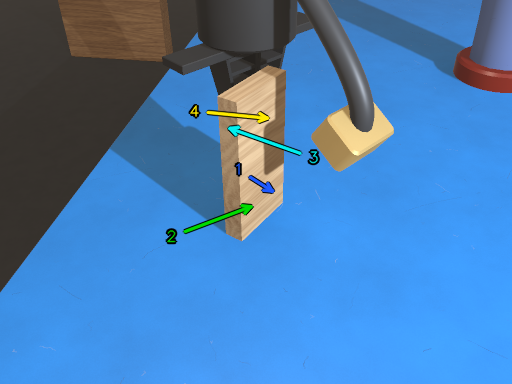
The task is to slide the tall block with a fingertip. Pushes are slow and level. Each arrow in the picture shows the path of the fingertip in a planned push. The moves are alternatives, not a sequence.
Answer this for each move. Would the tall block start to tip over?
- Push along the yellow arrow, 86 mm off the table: Yes
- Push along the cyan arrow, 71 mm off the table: Yes
